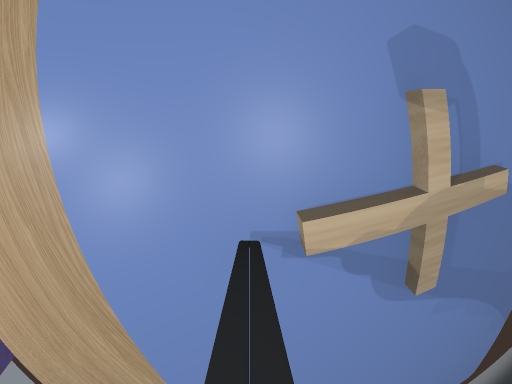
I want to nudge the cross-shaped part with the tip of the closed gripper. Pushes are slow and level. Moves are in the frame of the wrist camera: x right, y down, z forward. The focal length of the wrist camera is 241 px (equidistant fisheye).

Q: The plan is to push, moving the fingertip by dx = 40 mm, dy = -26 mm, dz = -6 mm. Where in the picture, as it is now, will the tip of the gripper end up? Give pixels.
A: [336, 188]

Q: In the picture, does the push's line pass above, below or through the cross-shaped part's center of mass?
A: Above it

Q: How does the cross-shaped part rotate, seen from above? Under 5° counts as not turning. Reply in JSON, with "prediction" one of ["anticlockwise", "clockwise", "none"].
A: {"prediction": "clockwise"}
